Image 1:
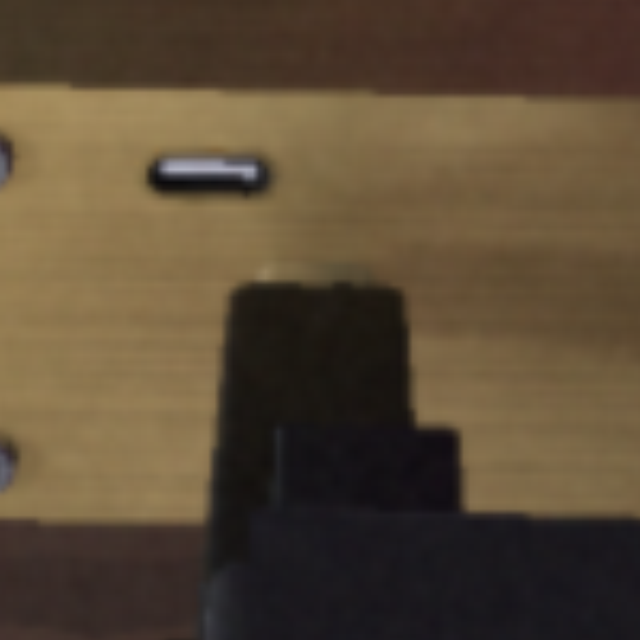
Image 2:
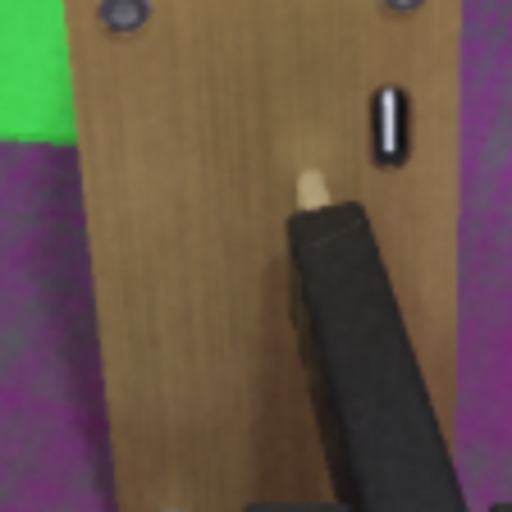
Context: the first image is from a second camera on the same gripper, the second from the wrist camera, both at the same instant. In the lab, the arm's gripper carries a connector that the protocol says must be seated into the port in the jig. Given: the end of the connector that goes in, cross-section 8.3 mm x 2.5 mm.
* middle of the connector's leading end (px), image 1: (316, 277)
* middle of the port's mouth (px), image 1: (208, 175)
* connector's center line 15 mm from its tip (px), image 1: (315, 402)
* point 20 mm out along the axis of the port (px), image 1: (186, 376)
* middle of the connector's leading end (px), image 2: (310, 203)
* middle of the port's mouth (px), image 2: (390, 128)
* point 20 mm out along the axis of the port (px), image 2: (417, 284)
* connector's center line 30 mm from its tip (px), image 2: (387, 467)
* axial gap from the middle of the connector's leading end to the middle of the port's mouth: 0.3 mm
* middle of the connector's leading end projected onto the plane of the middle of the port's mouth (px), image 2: (310, 201)
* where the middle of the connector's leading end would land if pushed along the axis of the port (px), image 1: (316, 275)
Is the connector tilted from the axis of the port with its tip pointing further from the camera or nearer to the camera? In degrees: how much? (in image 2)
nearer, 1.0°
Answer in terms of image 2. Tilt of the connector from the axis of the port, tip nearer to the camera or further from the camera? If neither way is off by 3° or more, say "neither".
neither
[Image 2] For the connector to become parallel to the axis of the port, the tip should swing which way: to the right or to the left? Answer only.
right
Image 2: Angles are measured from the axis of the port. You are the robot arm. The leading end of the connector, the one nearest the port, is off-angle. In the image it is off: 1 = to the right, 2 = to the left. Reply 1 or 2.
2
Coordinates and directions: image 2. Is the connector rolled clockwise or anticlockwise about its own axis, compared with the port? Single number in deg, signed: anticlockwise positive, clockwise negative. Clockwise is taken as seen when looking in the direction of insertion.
0.0
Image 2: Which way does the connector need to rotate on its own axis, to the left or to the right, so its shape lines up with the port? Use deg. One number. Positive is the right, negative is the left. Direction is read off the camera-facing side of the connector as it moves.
0.0
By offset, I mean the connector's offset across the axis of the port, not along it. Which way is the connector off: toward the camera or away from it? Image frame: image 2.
Away from the camera, 7.2 mm.
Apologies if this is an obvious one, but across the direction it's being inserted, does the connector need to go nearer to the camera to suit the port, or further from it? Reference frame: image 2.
nearer
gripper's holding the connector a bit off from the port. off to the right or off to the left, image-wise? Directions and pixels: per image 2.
to the left
